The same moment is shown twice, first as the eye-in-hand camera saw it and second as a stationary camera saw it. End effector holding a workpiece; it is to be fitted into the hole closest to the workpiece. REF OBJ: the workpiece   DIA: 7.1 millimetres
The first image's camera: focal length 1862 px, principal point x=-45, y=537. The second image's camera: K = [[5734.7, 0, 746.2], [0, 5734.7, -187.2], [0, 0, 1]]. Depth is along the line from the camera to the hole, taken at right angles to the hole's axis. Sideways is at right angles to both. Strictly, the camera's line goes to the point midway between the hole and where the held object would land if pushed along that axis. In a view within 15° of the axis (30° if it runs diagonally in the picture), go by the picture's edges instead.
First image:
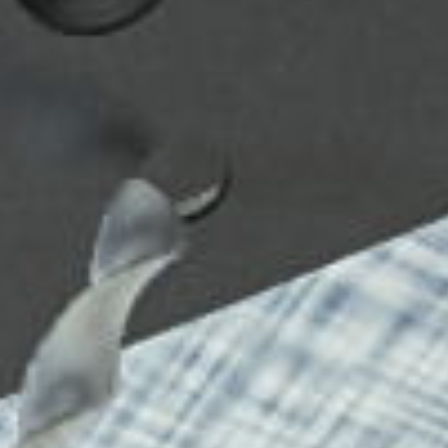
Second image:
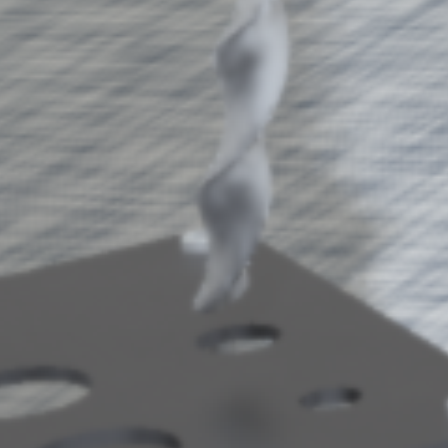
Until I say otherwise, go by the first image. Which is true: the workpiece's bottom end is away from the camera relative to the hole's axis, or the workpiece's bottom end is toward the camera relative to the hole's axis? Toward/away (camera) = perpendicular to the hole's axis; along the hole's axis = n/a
toward
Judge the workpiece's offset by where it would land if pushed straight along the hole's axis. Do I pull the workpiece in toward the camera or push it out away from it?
Push it out away from the camera, 2.3 mm.
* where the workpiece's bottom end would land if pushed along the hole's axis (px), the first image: x=142, y=174
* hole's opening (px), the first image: x=182, y=181
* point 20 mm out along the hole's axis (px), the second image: x=214, y=139
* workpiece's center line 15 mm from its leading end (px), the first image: x=98, y=328
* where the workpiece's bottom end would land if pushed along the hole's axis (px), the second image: x=227, y=351
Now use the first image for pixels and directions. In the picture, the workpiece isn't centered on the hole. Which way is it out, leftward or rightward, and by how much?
Leftward, 2.9 mm
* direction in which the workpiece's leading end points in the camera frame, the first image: [0.36, -0.73, 0.58]
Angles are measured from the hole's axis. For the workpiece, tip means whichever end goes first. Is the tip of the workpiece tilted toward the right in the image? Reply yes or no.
yes
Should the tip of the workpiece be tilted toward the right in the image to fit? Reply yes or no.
no
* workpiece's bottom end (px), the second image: x=221, y=293
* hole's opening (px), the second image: x=238, y=338
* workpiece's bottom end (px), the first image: x=155, y=208
